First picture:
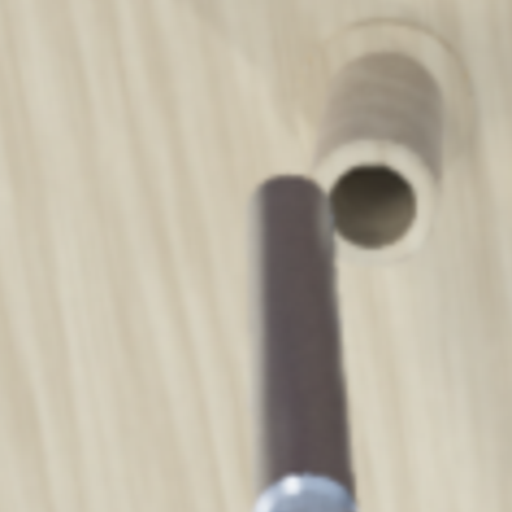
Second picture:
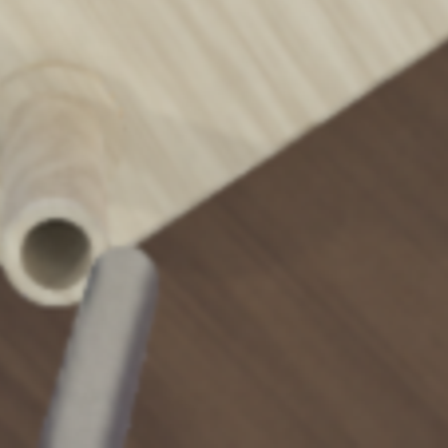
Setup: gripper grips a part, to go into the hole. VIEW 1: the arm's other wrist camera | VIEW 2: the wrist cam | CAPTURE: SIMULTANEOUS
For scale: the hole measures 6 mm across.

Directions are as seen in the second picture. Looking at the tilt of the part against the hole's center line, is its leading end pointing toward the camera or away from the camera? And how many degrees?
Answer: away, 6 degrees
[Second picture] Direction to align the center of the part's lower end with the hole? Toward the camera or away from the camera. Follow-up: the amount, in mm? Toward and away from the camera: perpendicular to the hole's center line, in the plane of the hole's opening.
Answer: away, 0.4 mm
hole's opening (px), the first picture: [372, 206]
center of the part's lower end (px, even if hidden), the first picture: [288, 209]
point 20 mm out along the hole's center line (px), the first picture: [358, 319]
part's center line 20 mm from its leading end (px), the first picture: [297, 373]
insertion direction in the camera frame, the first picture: [0.10, -0.41, 0.90]
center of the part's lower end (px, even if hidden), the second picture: [124, 279]
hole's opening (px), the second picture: [56, 254]
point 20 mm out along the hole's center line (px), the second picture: [60, 389]
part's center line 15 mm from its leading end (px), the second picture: [103, 362]
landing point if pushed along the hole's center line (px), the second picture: [122, 245]
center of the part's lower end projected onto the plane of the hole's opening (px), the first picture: [294, 181]
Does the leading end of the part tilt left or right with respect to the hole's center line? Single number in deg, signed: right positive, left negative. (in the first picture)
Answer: -7
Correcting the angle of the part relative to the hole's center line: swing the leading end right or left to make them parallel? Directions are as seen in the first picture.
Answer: right
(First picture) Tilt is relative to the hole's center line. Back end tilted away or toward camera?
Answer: away
